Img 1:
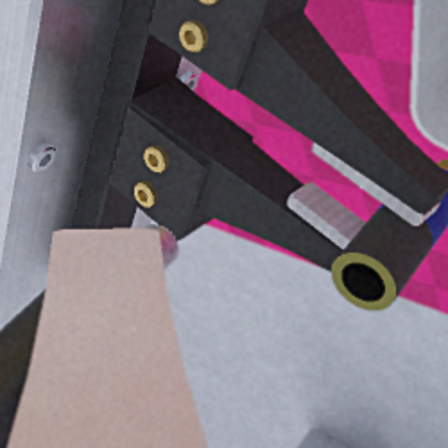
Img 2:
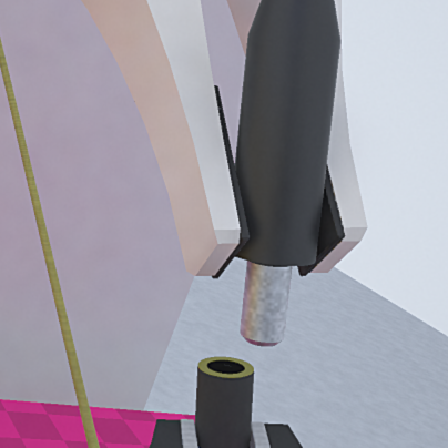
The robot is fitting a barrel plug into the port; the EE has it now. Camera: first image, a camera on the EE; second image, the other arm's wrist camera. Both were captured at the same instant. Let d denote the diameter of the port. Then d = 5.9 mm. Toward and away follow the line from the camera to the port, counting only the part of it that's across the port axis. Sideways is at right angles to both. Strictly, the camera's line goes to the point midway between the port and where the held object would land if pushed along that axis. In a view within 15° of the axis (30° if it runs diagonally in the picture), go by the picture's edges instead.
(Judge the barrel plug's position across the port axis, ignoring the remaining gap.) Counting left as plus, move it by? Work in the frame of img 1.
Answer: -22 mm
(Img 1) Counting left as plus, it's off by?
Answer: 22 mm
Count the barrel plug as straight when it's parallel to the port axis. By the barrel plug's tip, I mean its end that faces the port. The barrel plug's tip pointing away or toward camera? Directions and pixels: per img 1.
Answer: toward
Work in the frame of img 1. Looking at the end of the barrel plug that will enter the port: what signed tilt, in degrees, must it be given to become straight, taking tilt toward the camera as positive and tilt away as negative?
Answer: -3°
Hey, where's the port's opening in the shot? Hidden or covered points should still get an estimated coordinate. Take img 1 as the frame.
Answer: [363, 282]
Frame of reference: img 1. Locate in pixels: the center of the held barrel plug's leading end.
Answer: [164, 238]
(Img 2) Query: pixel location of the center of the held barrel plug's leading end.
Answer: [261, 341]
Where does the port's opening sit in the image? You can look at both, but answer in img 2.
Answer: [225, 367]
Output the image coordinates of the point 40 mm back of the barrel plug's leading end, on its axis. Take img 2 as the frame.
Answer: [296, 16]
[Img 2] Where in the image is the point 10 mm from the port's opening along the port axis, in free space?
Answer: [229, 304]
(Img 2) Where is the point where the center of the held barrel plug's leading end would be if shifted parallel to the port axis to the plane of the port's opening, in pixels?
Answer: [255, 433]
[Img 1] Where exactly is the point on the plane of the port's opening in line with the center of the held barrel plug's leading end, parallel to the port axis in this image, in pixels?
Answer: [215, 192]
